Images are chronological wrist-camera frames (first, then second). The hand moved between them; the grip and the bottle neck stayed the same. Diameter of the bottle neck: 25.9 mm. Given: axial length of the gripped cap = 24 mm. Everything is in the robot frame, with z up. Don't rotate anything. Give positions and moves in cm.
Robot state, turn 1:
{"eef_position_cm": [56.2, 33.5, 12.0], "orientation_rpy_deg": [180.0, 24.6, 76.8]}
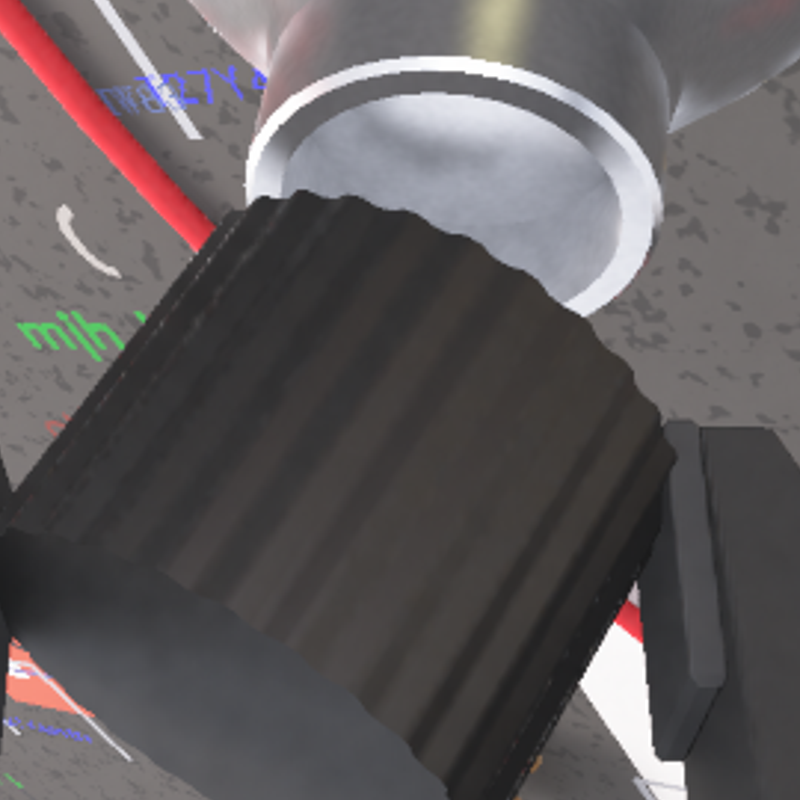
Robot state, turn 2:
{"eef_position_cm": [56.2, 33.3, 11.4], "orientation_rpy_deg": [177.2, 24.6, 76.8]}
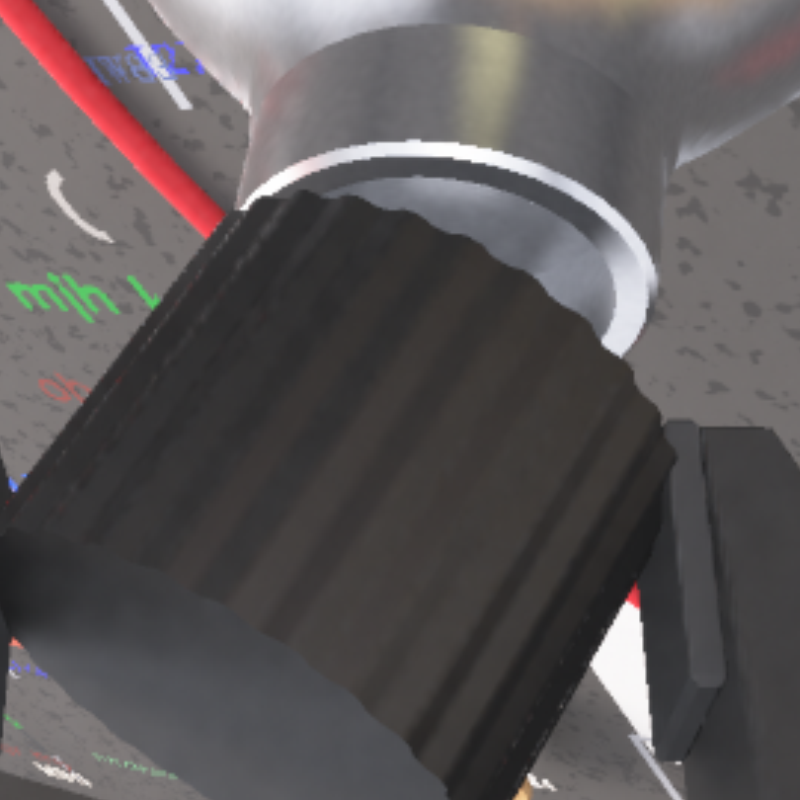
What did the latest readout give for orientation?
[177.2, 24.6, 76.8]
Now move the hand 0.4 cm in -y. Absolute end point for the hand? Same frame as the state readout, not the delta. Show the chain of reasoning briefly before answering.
Now at [56.2, 33.3, 11.4]
Move by [0.0, -0.4, 0.0]
x: 56.2 + 0.0 = 56.2
y: 33.3 - 0.4 = 32.9
z: 11.4 + 0.0 = 11.4
Final answer: [56.2, 32.9, 11.4]
